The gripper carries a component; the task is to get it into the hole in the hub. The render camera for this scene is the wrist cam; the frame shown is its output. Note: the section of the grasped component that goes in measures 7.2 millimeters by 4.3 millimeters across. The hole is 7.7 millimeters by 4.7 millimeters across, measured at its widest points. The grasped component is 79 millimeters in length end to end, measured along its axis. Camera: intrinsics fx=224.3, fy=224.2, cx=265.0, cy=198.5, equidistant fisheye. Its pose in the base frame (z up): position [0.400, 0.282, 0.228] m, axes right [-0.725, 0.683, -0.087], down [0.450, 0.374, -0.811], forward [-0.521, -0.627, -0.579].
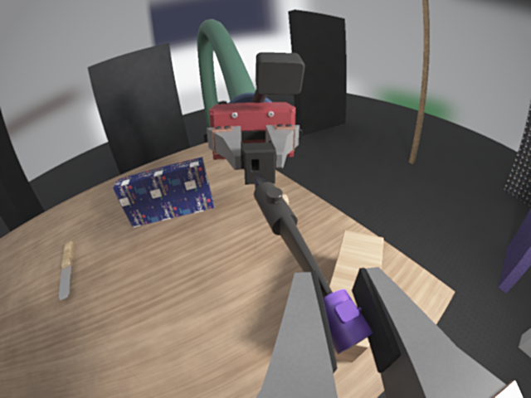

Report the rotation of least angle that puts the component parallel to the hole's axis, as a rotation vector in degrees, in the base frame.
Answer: [9, -5, -14]
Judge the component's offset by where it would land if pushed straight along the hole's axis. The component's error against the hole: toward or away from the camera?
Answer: Toward
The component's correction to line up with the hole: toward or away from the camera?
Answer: Away
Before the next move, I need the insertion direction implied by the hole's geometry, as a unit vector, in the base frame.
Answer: [-0.60, -0.79, -0.08]
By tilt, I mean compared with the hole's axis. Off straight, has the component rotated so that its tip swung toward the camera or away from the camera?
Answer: Toward the camera
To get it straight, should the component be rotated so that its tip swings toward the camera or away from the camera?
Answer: Away from the camera
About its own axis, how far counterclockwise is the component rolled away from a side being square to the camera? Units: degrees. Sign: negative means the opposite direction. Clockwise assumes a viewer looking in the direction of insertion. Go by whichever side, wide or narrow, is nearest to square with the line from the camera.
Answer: -22
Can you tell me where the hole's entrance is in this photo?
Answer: x=255, y=165
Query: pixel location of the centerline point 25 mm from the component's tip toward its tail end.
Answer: x=279, y=216
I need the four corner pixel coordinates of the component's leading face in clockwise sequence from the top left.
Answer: x=253, y=176, x=262, y=174, x=262, y=186, x=254, y=188
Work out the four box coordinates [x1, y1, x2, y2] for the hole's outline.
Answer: [251, 159, 259, 171]
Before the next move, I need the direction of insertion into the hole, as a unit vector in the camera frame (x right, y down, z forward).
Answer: [-0.10, -0.50, 0.86]
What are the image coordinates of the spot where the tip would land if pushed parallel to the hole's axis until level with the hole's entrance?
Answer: x=254, y=159
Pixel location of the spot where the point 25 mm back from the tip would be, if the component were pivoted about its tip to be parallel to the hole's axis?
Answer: x=263, y=210
